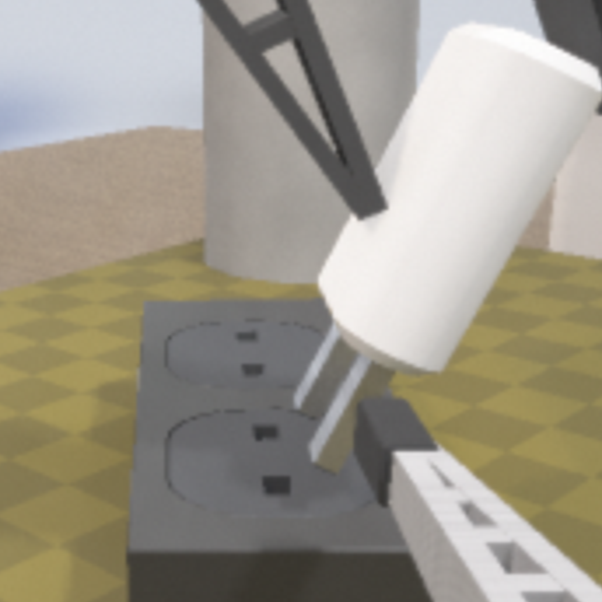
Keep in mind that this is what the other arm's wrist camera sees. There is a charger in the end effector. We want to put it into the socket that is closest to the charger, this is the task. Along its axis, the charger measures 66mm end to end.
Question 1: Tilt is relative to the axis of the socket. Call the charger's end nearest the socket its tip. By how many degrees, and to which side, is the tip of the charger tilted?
26° to the left

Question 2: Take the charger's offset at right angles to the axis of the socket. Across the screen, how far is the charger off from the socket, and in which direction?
6.5 mm to the right

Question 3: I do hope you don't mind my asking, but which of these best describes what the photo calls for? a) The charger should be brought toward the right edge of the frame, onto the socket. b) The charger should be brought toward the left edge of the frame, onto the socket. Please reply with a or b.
b

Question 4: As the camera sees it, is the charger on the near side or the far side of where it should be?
the near side

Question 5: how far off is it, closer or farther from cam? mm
closer, 8.4 mm
